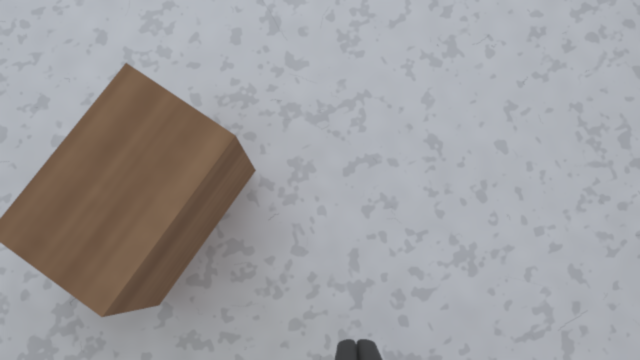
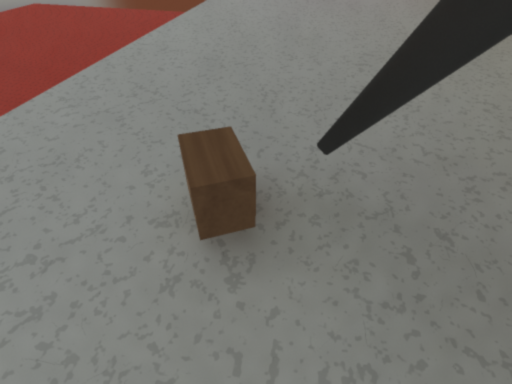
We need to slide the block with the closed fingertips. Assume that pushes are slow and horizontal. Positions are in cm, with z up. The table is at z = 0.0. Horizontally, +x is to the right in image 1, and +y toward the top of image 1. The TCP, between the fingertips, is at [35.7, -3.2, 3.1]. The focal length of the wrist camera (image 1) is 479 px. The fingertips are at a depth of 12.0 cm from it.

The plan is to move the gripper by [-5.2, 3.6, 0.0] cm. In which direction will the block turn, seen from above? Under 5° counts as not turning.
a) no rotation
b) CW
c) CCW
a

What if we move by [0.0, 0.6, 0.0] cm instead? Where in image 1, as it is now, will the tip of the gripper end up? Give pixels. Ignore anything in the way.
[355, 327]

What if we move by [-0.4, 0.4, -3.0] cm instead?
[334, 322]

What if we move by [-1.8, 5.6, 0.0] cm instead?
[286, 138]

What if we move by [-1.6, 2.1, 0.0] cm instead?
[291, 268]
